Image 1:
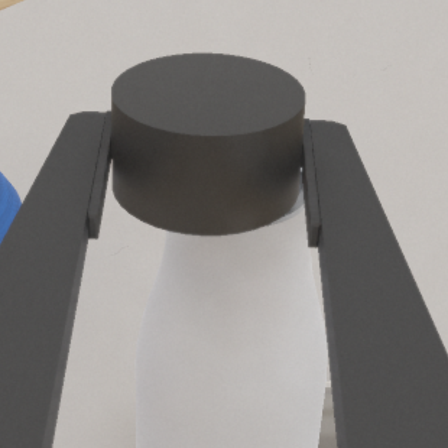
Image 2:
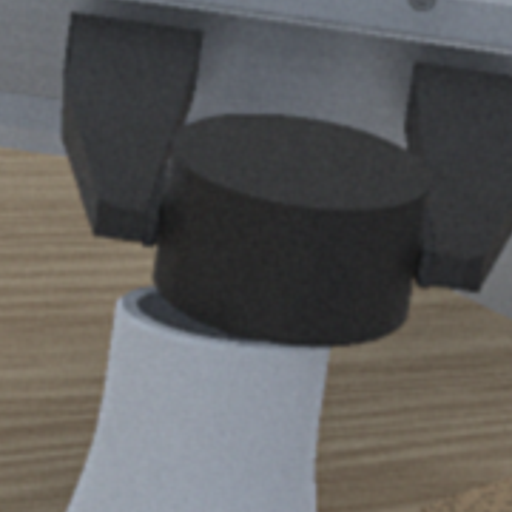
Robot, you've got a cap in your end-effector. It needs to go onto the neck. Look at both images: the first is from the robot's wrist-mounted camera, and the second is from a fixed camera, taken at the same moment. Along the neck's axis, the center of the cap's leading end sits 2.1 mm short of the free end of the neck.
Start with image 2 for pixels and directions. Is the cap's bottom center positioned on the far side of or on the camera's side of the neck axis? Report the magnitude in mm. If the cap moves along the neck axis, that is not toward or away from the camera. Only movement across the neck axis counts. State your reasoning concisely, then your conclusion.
Image 2: bottom at x=280, y=293, neck at x=224, y=314
Image 1: bottom at x=205, y=185, neck at x=241, y=176
Let g be the gap along the axis, d the offset away from image 2's camera, and s the offset to the right in image 2
s ≈ 6.2 mm
In image 2 it looks 3.5 mm out along the axis: 0.96 g + 0.27 d = 3.5
In image 1 it looks -1.8 mm out along the axis: 0.8 g - 0.6 d - 0.02 s = -1.8
Solving: g = 2.1 mm, d = 5.6 mm
=> 5.6 mm to the far side
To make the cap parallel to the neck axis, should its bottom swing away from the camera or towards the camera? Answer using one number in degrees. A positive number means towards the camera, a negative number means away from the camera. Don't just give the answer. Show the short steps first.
If it were straight, the cap would be seen about 75° from end-on
It's seen about 68° from end-on
Its back end leans 75 - 68 = 7° towards the camera, so its bottom points away from the camera
=> +7
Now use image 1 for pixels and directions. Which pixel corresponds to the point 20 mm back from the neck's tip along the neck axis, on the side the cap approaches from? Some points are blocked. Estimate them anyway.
x=247, y=78
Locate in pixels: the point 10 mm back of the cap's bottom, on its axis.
x=207, y=132
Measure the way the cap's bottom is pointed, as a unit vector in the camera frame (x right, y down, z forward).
[-0.03, 0.92, 0.39]
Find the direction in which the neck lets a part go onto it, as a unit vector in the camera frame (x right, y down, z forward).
[-0.03, 0.86, 0.51]
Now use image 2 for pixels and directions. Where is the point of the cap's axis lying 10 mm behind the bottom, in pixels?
x=292, y=217
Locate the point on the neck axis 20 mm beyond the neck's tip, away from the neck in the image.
x=248, y=152
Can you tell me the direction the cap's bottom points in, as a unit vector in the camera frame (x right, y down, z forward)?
[-0.13, 0.93, 0.34]
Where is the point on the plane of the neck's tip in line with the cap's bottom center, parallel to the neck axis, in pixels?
x=277, y=310
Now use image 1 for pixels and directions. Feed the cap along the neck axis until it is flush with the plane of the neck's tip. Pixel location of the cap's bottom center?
x=205, y=195
